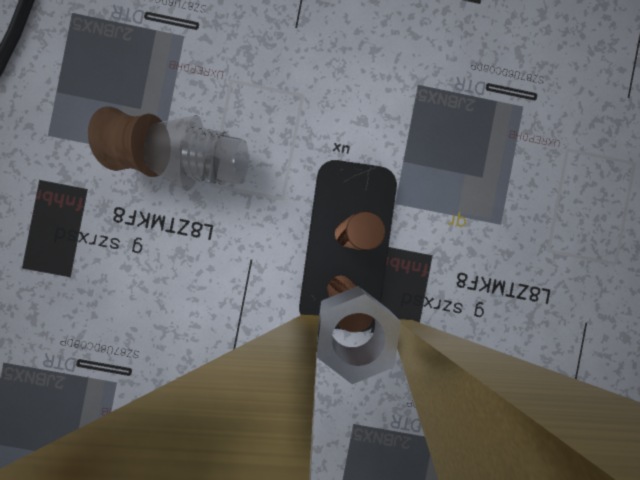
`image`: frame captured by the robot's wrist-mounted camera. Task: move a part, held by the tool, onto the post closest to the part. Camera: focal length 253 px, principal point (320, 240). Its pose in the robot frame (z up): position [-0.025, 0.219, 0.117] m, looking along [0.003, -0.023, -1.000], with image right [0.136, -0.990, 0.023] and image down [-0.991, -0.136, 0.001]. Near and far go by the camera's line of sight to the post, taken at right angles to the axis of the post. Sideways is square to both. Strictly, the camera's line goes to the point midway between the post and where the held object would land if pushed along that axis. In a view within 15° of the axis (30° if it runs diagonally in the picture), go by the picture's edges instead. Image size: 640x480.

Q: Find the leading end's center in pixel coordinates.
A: (352, 324)
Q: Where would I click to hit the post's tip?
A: (354, 313)
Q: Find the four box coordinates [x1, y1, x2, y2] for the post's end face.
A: [334, 293, 373, 332]
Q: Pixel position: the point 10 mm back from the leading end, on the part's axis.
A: (358, 339)
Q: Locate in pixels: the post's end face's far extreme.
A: (363, 330)
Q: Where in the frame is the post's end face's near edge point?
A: (345, 295)
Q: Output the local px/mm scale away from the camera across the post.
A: 3.4
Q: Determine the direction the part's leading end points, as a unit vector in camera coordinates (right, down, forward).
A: [-0.02, -0.02, 1.00]
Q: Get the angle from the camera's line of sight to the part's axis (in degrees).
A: 21 degrees
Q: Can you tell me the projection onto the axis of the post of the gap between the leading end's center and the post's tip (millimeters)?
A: 3 mm
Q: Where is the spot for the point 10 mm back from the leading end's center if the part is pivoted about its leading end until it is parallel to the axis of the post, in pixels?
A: (358, 338)
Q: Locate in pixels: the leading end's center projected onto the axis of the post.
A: (356, 316)
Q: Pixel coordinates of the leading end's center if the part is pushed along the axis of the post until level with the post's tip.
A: (350, 321)
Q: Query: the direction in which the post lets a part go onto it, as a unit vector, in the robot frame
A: [0.00, 0.00, -1.00]
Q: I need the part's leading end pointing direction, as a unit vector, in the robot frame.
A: [0.02, 0.00, -1.00]
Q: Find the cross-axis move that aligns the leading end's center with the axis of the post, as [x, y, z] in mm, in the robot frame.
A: [2.4, -0.7, 0.0]
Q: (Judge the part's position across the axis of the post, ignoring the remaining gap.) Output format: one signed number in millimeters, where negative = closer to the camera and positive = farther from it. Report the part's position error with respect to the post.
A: 2
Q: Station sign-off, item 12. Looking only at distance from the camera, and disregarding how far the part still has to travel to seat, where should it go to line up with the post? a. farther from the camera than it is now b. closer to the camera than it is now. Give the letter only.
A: b
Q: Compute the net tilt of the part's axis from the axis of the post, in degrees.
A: 1 degree
